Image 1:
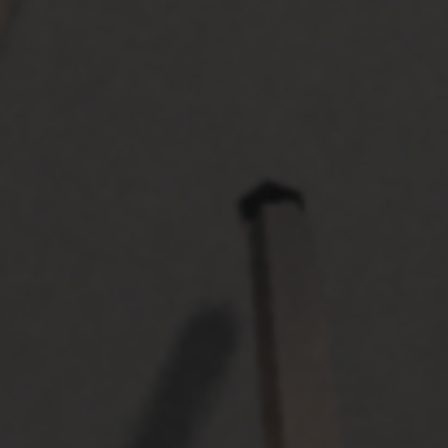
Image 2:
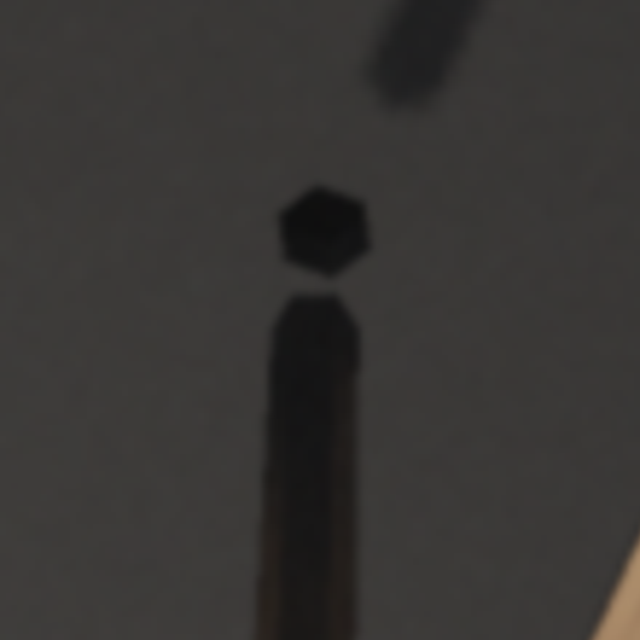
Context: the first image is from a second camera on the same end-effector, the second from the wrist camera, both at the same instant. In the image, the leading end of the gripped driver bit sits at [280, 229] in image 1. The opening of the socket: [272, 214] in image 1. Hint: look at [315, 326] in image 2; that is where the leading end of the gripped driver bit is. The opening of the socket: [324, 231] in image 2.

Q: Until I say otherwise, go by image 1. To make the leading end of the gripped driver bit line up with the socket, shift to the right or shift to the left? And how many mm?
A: 0.5 mm left
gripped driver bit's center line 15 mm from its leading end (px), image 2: [310, 464]
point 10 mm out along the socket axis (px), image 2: [327, 310]
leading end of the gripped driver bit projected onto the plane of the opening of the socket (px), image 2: [313, 268]
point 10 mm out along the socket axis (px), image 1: [272, 273]
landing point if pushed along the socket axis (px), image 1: [280, 187]
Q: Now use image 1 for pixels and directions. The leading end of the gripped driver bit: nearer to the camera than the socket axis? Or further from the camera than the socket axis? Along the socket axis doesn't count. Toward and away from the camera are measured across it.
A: nearer
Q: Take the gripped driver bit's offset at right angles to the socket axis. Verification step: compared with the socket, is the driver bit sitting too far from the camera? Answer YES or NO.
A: NO
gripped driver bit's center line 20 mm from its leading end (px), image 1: [292, 349]
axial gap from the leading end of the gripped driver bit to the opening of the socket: 7.3 mm
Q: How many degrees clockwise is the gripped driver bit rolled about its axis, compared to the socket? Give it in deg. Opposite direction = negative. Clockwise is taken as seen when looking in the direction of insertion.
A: -23
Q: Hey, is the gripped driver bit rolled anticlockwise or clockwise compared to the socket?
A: anticlockwise
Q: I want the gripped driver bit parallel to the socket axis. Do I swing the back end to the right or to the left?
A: left
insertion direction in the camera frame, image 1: [0.01, -0.30, 0.95]
